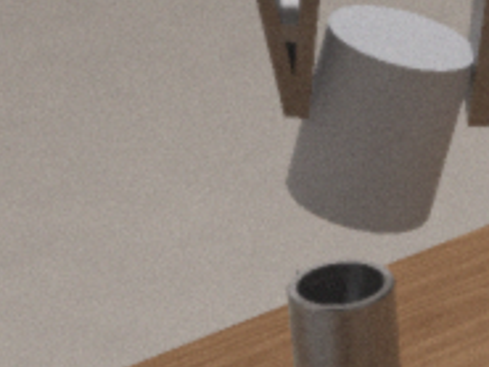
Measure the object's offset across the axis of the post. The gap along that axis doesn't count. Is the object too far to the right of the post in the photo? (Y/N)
Y

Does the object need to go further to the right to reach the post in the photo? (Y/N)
N

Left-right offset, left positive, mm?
-3.9 mm

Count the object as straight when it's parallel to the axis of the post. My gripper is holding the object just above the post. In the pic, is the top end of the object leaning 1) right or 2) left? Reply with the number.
1

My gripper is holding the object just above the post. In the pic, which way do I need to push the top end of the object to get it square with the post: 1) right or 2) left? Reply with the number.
2

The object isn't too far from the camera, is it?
No, it isn't.

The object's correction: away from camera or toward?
Away from the camera.

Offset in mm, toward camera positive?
1.7 mm
